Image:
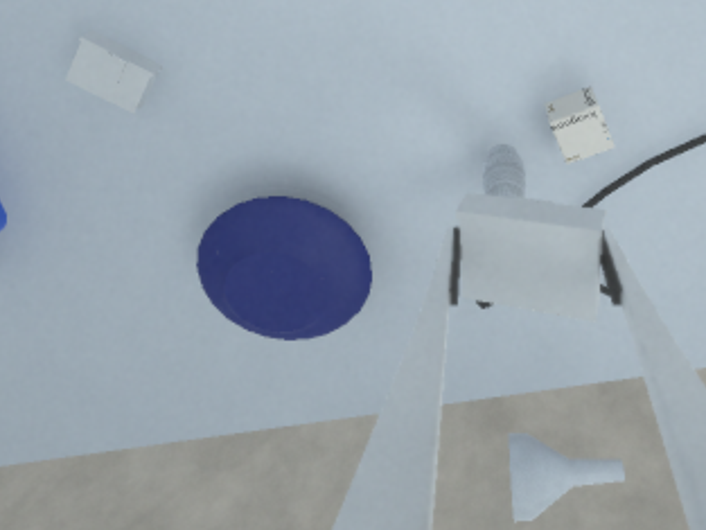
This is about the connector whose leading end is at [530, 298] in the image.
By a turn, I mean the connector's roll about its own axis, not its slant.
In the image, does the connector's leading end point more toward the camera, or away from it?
Away
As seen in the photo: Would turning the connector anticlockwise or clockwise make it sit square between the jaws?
Anticlockwise
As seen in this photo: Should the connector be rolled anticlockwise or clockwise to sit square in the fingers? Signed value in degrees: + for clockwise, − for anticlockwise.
-16
